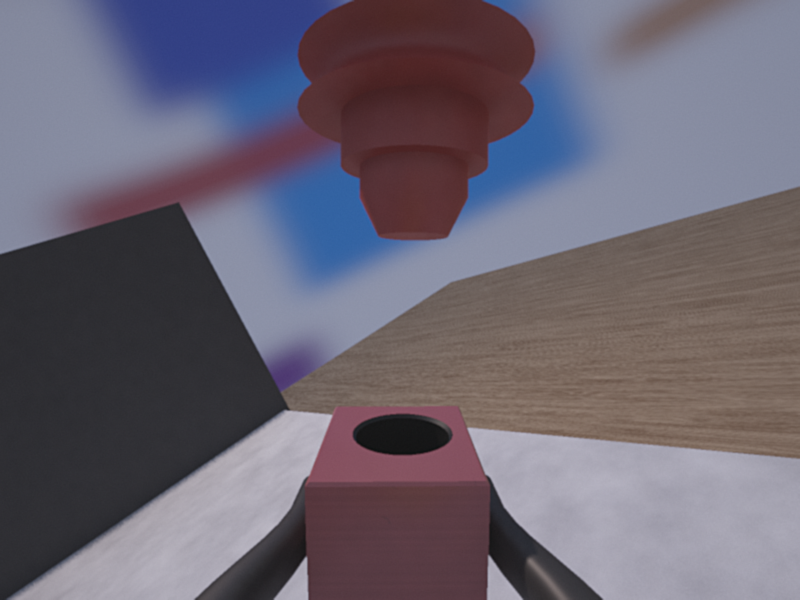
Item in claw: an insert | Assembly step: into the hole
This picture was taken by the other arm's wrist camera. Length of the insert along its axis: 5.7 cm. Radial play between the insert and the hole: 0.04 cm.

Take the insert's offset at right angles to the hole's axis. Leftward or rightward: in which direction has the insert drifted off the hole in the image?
Rightward
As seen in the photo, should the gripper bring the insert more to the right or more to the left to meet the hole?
It should bring it more to the left.
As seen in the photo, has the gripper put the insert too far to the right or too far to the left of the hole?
It has put it too far to the right.
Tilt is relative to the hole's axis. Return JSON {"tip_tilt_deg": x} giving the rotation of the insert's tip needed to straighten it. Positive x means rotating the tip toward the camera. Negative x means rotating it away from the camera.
{"tip_tilt_deg": -5}
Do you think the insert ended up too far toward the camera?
Yes
